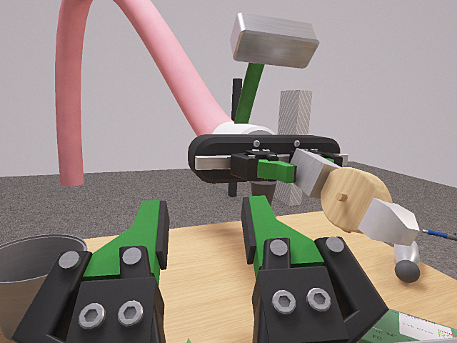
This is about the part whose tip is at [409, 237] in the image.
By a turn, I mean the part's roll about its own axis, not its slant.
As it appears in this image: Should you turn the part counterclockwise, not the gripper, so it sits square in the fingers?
yes

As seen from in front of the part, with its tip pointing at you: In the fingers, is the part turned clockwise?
yes
